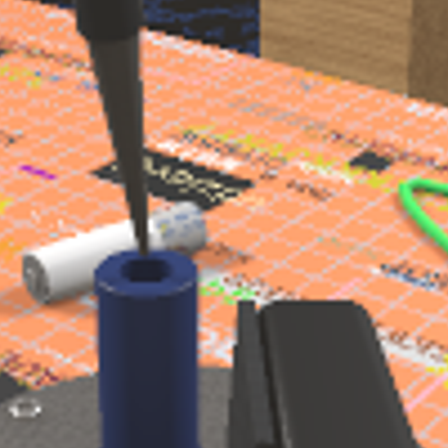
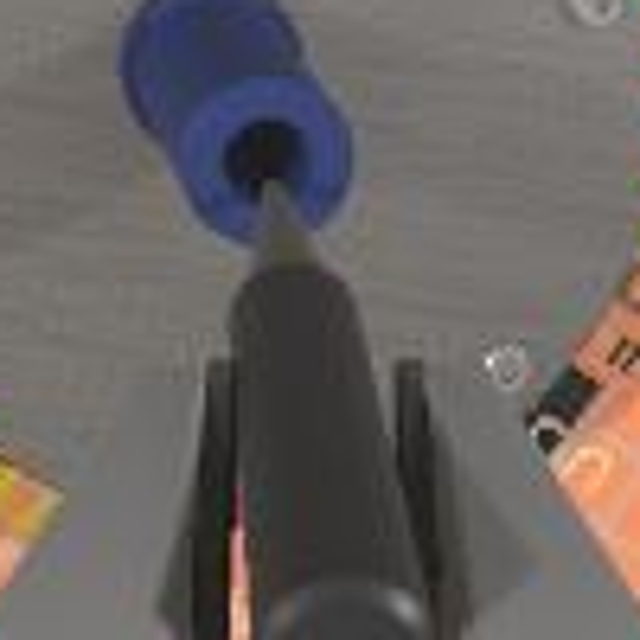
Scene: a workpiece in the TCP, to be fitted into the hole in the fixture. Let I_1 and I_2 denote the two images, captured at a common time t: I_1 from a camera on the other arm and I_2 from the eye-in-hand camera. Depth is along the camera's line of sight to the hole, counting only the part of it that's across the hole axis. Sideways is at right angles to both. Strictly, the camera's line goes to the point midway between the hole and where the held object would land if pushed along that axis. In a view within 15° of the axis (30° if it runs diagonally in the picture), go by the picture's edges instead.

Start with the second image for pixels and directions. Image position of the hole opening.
(268, 163)
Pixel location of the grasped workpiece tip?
(273, 189)
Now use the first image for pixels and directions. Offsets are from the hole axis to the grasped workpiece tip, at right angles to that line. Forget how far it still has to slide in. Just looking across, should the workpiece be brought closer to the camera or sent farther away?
farther away
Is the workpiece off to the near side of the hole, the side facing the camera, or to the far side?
near
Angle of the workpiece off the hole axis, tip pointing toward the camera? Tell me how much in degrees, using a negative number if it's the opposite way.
0.7
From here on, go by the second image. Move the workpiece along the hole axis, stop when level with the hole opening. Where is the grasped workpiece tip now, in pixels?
(266, 178)
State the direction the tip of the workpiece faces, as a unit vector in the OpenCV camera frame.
[-0.06, -0.36, 0.93]
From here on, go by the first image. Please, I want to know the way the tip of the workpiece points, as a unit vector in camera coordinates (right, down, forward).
[0.12, 0.89, 0.43]
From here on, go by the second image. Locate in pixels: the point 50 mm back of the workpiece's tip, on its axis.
(299, 358)
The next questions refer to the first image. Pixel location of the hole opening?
(146, 270)
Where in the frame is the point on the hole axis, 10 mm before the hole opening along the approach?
(145, 219)
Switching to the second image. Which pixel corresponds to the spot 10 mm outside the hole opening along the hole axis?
(283, 190)
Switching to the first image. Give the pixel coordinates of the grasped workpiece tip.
(144, 254)
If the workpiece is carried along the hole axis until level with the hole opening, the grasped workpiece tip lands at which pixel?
(145, 274)
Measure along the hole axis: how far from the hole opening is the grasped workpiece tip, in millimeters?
4.0 mm
